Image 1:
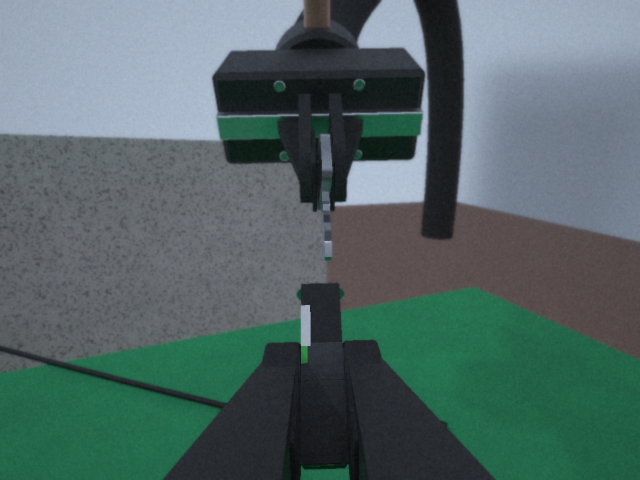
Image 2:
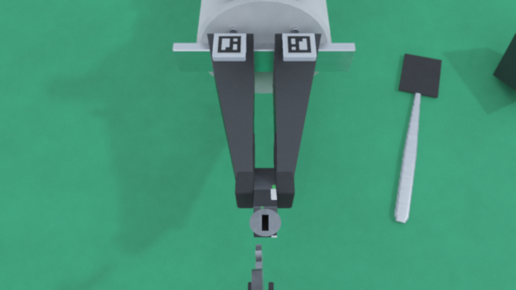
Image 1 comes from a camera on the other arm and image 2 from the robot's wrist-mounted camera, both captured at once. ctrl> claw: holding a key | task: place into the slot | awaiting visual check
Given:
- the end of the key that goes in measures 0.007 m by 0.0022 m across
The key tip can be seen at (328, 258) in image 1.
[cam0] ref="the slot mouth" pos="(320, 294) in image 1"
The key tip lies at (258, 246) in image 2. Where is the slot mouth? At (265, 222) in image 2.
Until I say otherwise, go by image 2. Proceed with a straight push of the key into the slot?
Not yet. Turn the key 5 deg clockwise, as seen from its rear end. Shift the key 3 mm to the right and 3 mm toward the viewer. Then push it straight in.

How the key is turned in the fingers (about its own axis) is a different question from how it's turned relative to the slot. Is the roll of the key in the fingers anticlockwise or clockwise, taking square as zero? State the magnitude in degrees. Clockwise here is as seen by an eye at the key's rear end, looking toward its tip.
Anticlockwise, 5 deg
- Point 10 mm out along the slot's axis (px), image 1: (319, 262)
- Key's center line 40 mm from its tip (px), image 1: (322, 159)
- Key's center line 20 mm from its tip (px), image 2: (259, 282)
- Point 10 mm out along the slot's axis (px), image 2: (265, 236)
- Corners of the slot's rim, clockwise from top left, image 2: (261, 214), (268, 214), (268, 230), (261, 230)
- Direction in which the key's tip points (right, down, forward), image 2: [-0.02, -0.32, 0.95]
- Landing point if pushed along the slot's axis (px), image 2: (259, 228)
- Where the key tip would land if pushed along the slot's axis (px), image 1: (329, 298)
